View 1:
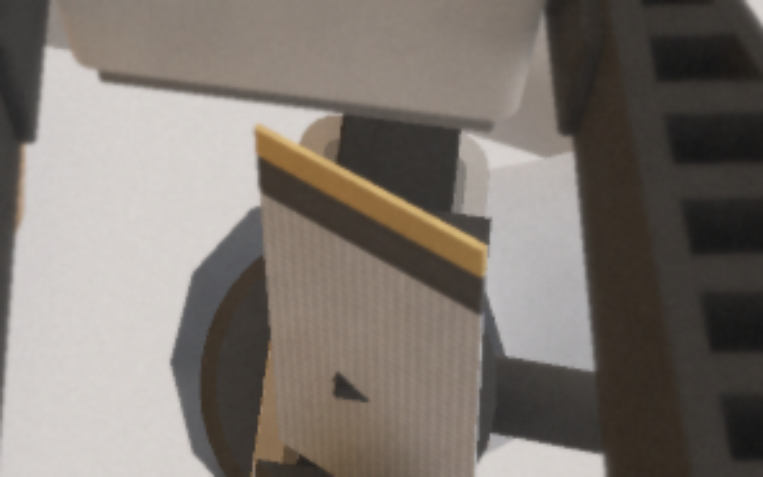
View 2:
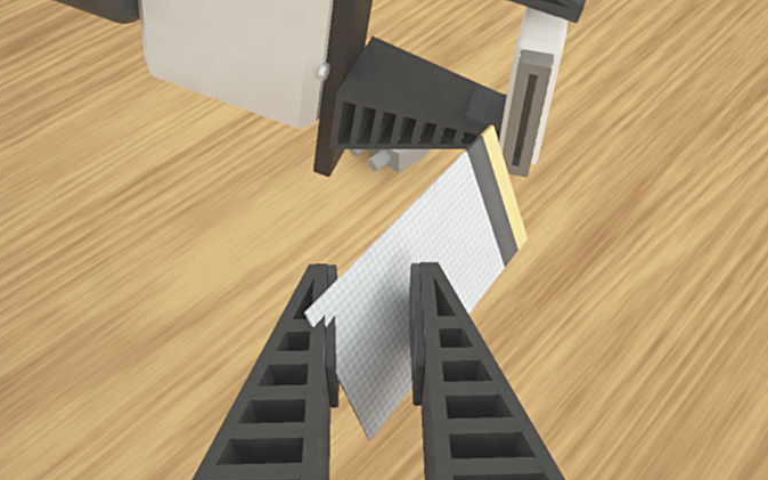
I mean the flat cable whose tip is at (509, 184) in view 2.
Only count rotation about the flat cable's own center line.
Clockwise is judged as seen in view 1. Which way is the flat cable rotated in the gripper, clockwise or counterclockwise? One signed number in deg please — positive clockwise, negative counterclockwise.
+24

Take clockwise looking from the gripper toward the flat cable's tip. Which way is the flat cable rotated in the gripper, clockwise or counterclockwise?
counterclockwise

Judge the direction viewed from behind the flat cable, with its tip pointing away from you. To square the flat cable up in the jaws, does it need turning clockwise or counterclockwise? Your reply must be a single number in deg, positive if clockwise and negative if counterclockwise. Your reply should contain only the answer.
+24

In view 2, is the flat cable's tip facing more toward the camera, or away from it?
away
